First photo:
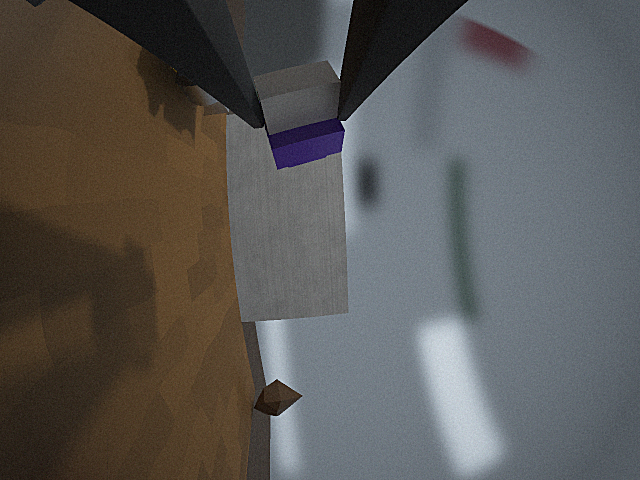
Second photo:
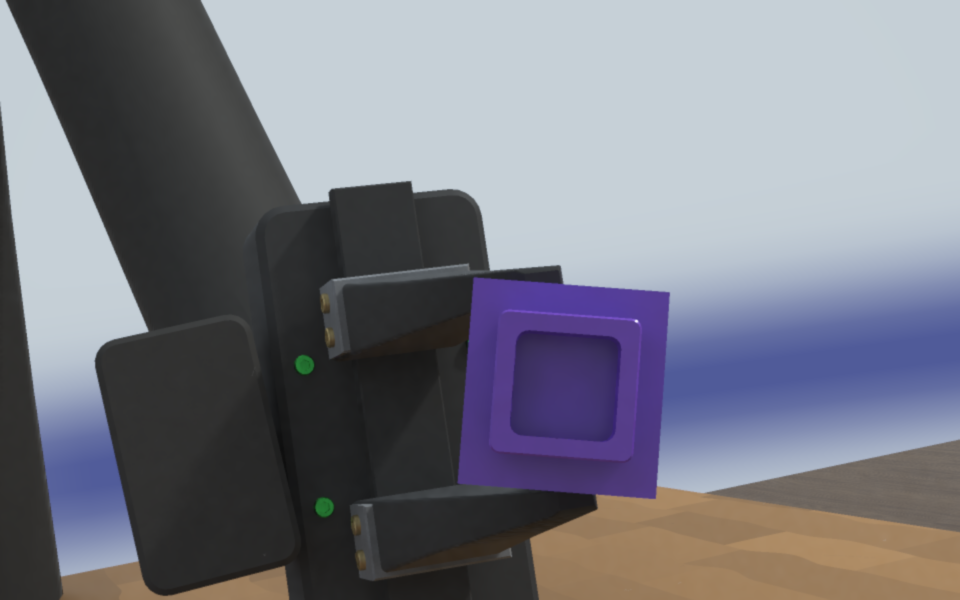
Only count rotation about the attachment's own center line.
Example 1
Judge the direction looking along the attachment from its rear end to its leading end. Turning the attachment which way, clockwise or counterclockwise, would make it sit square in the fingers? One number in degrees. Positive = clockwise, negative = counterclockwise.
13
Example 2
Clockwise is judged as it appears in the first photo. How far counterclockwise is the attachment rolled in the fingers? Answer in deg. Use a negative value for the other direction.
13
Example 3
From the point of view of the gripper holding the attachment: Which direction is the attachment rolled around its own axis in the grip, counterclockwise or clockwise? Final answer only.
counterclockwise
